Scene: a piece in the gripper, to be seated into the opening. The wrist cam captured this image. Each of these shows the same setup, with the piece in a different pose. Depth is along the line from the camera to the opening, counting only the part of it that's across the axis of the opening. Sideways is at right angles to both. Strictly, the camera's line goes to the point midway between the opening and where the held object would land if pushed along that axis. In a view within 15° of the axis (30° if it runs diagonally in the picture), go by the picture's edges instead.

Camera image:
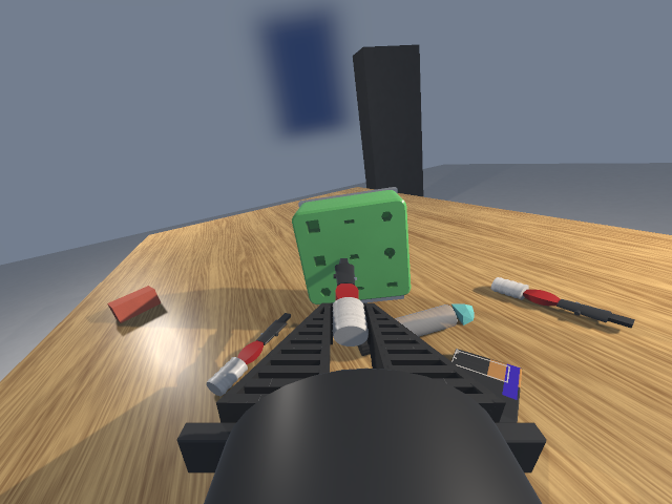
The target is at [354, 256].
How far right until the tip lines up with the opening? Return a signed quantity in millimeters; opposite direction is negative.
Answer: 8

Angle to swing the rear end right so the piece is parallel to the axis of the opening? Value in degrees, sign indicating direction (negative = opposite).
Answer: -3

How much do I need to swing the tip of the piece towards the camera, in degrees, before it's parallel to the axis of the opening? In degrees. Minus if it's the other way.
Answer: 0

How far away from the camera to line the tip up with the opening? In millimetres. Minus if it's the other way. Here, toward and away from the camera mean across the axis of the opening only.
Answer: -3

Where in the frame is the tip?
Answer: [343, 260]

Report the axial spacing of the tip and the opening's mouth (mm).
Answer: 0 mm

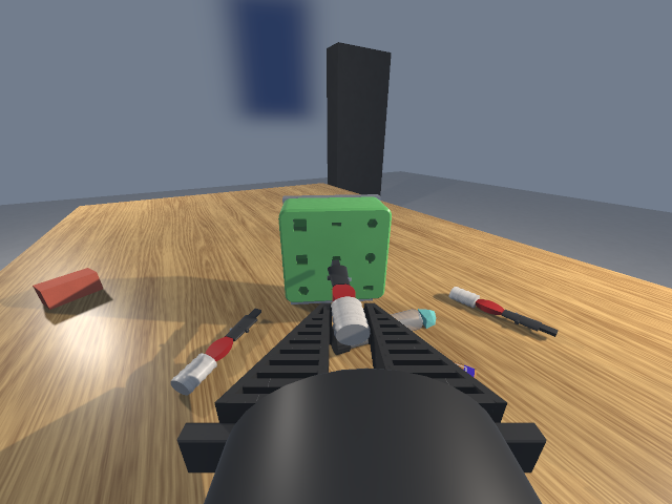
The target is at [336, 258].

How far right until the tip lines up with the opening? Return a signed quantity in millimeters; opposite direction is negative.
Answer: 1

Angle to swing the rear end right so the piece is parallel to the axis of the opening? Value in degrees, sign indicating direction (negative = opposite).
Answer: -1

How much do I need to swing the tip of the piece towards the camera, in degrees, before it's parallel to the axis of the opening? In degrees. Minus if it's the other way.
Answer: 3

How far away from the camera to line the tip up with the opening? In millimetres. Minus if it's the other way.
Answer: -1

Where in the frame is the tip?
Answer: [335, 262]

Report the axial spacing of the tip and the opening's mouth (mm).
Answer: 4 mm

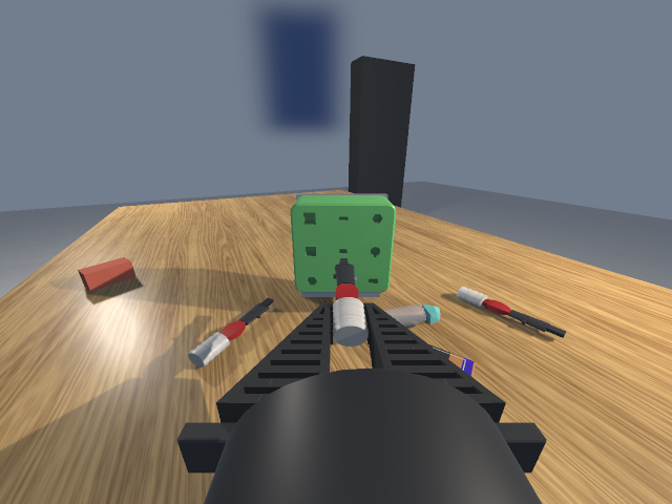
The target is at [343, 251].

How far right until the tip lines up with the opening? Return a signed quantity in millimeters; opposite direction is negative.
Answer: 0

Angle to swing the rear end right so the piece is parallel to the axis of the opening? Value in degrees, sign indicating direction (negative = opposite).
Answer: 0

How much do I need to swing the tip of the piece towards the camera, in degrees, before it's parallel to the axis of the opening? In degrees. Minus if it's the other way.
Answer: 0

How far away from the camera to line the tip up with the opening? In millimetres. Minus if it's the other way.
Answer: 0

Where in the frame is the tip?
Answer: [343, 260]

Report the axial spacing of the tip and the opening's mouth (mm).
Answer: 19 mm

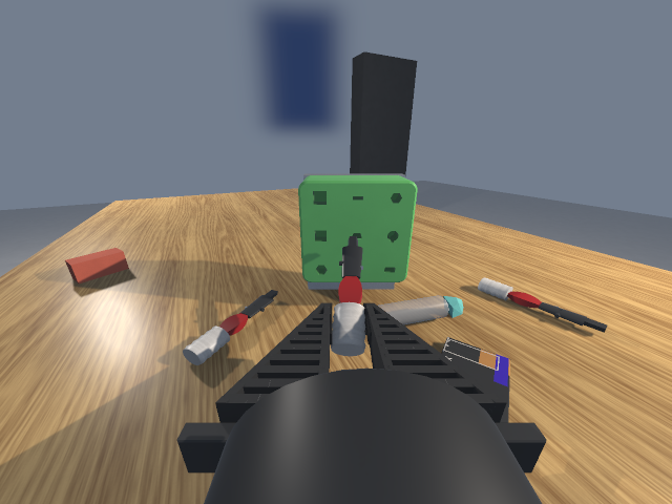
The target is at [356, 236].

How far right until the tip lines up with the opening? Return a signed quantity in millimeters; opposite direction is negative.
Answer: 3

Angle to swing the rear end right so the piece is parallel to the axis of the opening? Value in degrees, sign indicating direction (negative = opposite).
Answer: 9

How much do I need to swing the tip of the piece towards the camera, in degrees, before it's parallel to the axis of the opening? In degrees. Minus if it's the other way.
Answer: -17

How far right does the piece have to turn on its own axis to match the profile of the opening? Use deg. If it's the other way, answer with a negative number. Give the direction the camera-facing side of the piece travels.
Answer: 3

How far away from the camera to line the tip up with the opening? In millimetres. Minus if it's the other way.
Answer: 1

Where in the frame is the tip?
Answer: [353, 238]

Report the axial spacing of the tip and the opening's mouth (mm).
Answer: 5 mm

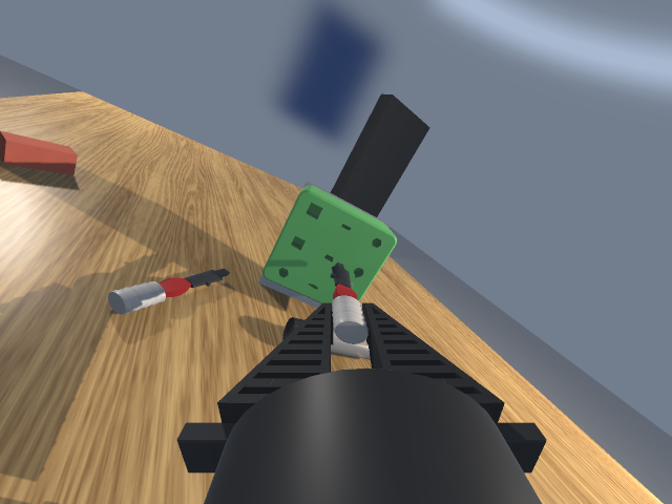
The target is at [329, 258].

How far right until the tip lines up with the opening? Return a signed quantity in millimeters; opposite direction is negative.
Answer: -8

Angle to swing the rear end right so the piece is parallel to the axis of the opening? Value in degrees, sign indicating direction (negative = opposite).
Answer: -1

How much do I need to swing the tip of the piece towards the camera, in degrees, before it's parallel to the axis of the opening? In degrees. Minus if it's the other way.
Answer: 2

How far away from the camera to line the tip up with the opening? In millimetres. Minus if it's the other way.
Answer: -5

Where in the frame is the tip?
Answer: [339, 265]

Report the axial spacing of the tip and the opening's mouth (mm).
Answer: 5 mm

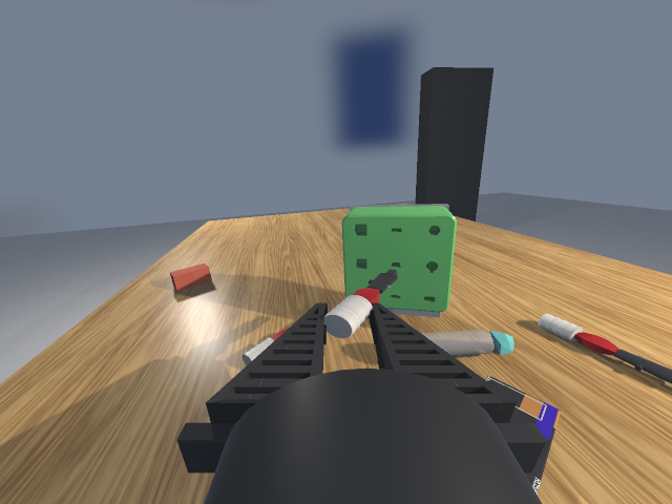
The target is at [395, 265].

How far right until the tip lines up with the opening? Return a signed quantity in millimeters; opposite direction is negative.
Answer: 2

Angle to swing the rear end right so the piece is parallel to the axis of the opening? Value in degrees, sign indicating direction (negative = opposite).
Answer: 16

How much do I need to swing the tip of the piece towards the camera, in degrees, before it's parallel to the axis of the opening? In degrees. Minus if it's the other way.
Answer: 4

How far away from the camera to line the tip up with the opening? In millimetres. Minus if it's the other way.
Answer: -1

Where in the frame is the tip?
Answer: [393, 271]

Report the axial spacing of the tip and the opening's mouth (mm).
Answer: 12 mm

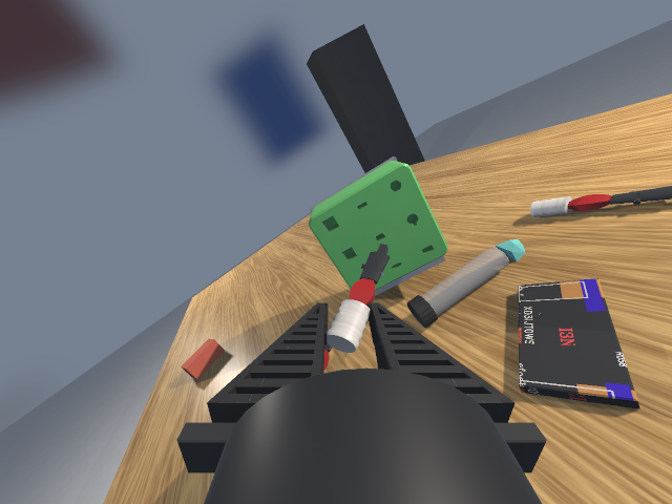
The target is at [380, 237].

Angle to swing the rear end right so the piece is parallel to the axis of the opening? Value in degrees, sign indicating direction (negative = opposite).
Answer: 27

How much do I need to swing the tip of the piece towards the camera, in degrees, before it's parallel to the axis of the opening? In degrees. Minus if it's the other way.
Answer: -1

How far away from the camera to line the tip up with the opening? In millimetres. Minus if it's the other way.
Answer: -3

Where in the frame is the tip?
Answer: [383, 246]

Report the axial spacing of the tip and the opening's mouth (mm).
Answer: 11 mm

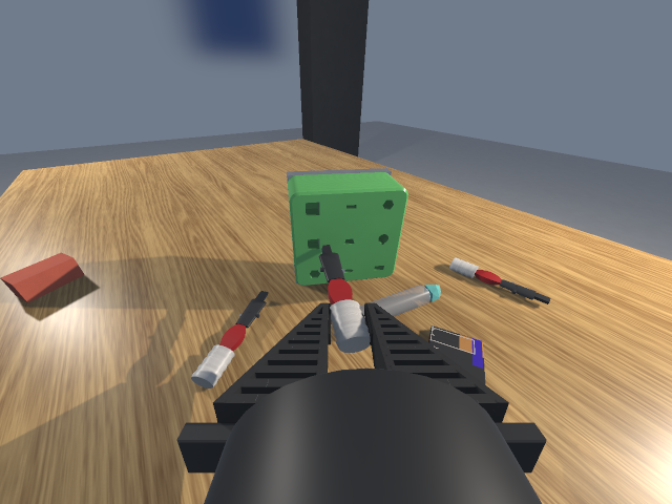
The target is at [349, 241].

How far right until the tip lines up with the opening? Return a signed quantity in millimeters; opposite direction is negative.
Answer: 18

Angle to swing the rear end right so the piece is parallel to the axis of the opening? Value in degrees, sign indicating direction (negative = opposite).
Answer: 0

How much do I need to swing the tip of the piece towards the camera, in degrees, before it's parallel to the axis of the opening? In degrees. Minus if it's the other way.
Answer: 0

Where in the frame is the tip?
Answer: [326, 246]

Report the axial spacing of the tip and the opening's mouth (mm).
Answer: 1 mm
